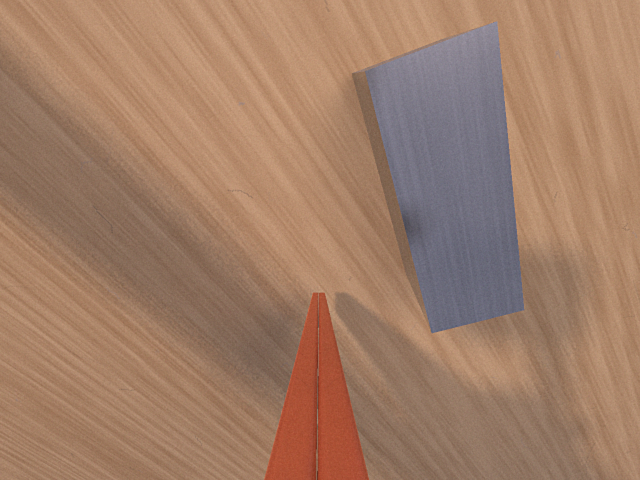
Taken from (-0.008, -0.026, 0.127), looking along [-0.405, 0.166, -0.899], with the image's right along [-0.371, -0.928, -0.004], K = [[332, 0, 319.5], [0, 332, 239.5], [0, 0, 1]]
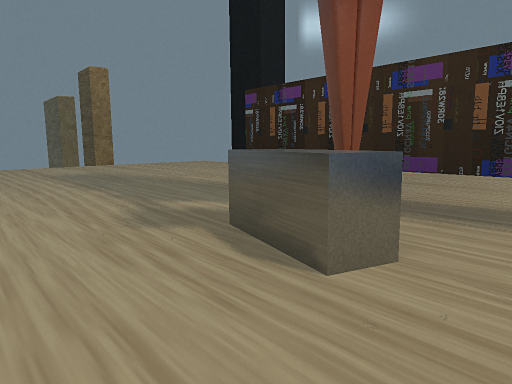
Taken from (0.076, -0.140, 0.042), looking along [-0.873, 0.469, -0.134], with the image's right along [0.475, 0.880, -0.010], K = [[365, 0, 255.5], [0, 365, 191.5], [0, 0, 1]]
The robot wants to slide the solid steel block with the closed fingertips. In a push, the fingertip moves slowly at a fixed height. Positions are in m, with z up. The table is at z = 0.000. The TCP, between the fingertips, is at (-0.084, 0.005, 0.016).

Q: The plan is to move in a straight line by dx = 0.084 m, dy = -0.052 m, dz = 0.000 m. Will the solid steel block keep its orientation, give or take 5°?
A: No.
